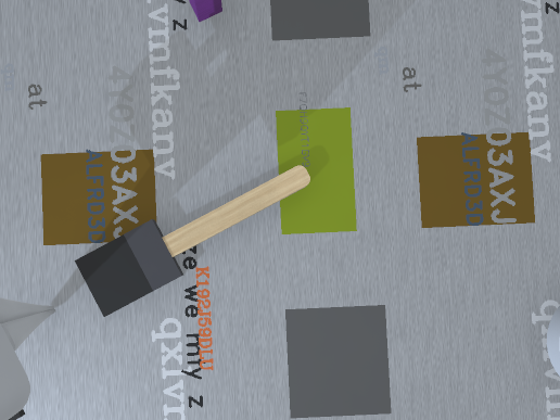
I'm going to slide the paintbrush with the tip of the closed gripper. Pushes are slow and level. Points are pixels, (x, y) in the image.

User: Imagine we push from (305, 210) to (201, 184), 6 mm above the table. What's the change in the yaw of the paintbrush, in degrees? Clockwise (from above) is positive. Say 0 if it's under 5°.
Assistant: -27
